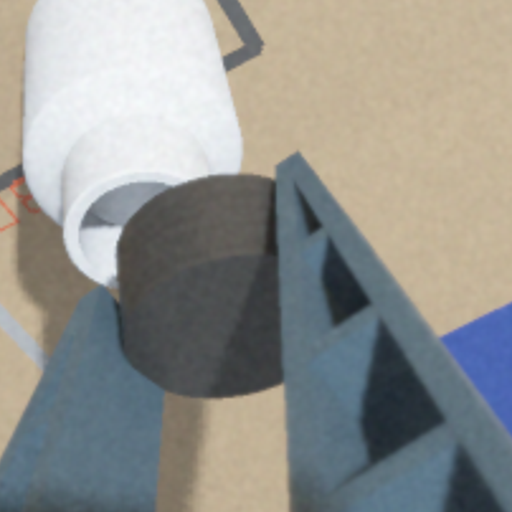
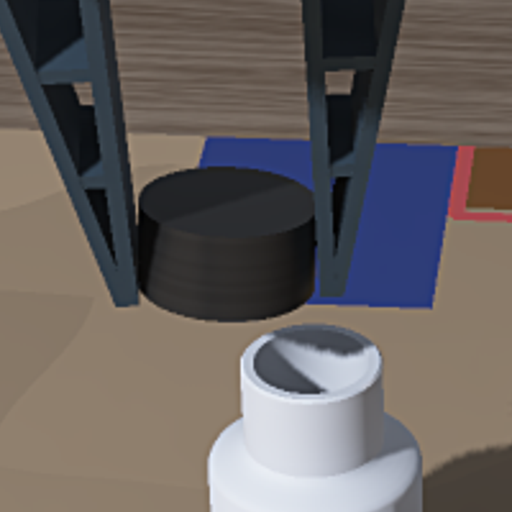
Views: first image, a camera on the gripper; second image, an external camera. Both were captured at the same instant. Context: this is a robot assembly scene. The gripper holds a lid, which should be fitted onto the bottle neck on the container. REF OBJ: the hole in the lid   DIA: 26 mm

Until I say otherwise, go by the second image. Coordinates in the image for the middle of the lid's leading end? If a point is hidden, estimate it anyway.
(226, 285)
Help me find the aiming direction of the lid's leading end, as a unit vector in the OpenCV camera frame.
[-0.06, 0.86, 0.50]
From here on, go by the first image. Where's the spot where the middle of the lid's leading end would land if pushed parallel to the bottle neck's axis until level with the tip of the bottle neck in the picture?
(205, 178)
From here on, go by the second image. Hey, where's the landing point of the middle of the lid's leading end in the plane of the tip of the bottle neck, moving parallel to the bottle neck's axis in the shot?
(231, 370)
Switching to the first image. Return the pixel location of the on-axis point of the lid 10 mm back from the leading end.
(230, 302)
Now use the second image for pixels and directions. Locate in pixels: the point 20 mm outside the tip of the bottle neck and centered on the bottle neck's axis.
(307, 259)
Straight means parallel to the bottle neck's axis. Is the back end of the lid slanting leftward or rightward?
It slants rightward.
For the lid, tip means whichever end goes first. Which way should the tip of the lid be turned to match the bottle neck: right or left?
Right
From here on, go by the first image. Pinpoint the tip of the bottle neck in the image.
(143, 233)
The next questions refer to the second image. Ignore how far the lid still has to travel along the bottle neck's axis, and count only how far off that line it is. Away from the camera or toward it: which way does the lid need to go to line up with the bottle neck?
away
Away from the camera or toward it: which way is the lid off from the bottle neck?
toward
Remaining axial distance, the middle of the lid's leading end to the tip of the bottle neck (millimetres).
17 mm
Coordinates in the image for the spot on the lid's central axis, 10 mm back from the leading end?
(227, 229)
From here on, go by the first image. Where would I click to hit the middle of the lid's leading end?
(219, 247)
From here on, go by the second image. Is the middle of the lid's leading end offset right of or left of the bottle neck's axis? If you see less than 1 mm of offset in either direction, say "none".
left
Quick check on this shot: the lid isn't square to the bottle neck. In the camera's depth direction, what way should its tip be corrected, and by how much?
Away from the camera, 8°
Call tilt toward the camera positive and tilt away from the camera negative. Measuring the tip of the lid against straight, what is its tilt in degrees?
+8°
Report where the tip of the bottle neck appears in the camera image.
(311, 361)
